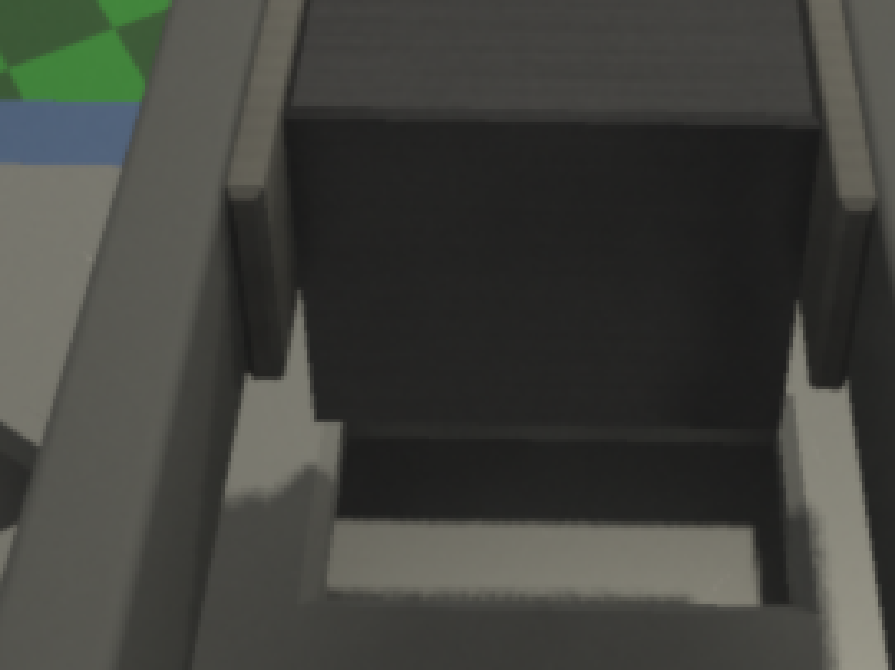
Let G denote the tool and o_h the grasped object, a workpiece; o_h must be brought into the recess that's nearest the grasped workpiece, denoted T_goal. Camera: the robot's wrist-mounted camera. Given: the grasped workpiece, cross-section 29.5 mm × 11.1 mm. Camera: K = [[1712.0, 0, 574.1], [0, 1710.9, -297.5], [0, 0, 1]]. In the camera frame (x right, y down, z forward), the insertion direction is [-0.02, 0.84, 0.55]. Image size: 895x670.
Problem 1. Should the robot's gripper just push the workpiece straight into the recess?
Yes. It's lined up and straight, so guide it straight in.
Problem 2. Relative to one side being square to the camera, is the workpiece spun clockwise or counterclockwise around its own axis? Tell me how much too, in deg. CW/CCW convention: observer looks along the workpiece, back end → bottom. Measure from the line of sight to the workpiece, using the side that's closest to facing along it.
0°
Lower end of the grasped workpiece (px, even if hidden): (549, 355)
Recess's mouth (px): (559, 493)
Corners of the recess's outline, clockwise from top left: (342, 400), (779, 408), (799, 596), (317, 588)
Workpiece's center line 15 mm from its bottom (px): (551, 201)
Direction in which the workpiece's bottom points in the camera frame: [-0.02, 0.84, 0.55]
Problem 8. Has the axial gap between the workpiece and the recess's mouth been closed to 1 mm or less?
No
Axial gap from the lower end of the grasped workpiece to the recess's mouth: 16.4 mm
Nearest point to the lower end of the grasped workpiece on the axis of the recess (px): (563, 349)
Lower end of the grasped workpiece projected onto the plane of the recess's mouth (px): (546, 499)
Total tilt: 0°
